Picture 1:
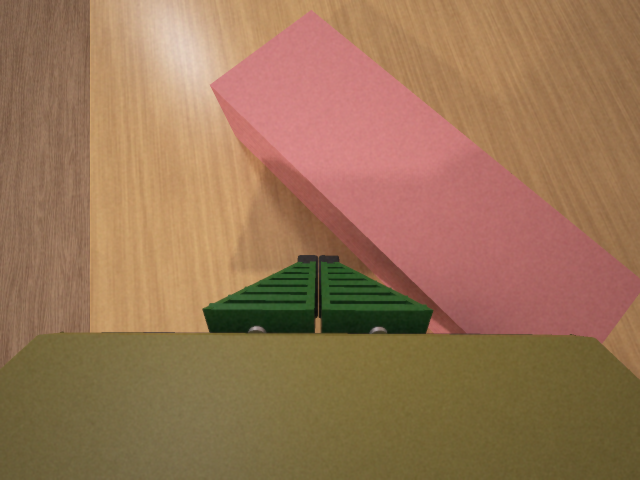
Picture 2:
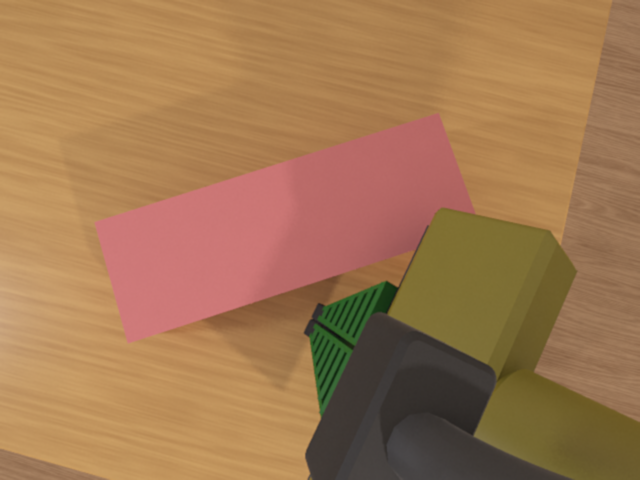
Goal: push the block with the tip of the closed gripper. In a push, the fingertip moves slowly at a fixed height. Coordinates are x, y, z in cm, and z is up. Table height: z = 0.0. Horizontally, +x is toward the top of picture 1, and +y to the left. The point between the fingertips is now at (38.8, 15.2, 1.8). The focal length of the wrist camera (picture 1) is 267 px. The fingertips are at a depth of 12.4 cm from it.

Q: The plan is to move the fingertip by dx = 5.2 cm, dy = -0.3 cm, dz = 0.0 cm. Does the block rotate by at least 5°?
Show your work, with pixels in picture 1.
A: The push goes from (318, 268) to (324, 166).
In picture 1, it goes mostly up.
The center of mass is at (396, 193).
The push's line passes left of the center of mass.
Pushing up, left of the center of mass, turns it clockwise.
Answer: Yes

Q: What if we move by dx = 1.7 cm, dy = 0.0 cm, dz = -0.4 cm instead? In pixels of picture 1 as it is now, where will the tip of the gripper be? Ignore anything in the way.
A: (318, 236)

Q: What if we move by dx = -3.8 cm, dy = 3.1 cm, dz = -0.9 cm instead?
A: (251, 352)
